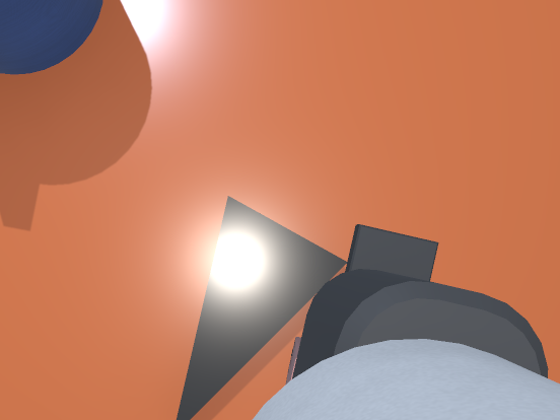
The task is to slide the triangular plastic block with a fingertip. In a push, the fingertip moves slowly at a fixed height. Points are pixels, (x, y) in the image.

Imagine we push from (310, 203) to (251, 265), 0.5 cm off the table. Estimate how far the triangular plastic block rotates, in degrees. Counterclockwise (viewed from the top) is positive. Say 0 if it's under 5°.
14
